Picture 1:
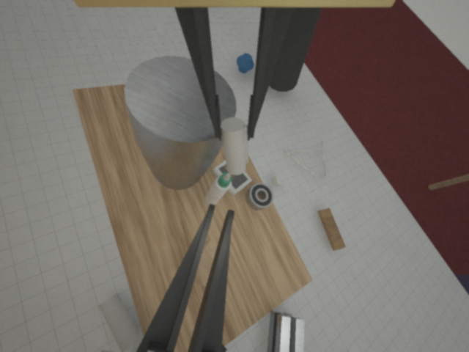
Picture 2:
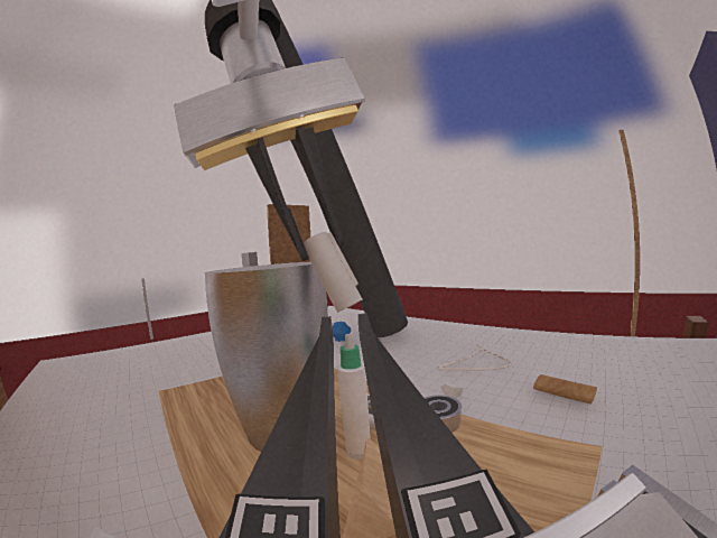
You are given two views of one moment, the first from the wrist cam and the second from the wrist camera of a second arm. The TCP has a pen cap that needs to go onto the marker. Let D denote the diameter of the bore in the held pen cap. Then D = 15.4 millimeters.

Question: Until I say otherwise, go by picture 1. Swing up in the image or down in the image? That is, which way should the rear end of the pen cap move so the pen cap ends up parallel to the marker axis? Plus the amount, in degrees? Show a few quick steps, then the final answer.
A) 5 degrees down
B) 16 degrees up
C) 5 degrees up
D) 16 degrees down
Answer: Leading end at (236, 167)
30 mm back along its center line: (234, 144)
If it were straight, that would be at (247, 152)
The difference has a component of 8.7 px up in the image
At about 1.05 px/mm, that's 8.7 / 1.05 = 8.3 mm
Its rear end leans asin(8.3 / 30) = 16° that way, so its leading end points down in the image
Answer: D
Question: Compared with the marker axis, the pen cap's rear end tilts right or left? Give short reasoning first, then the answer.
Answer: Leading end at (236, 167)
30 mm back along its center line: (234, 144)
If it were straight, that would be at (247, 152)
The difference has a component of 12.1 px left
At about 1.17 px/mm, that's 12.1 / 1.17 = 10.3 mm
Its rear end leans asin(10.3 / 30) = 20° that way, so its leading end points right
Answer: left
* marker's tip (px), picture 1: (228, 174)
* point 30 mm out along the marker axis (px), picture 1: (237, 162)
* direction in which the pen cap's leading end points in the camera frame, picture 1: [0.07, 0.63, 0.78]
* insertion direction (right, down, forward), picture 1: [-0.29, 0.37, 0.88]
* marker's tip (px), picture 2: (348, 334)
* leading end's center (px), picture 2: (349, 306)
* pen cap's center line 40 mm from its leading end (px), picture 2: (321, 251)
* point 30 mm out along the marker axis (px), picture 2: (344, 289)
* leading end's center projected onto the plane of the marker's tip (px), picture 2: (352, 334)
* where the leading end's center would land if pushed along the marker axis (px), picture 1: (230, 175)
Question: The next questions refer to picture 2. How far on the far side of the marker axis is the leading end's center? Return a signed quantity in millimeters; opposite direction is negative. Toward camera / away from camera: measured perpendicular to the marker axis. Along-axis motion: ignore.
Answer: 0.3
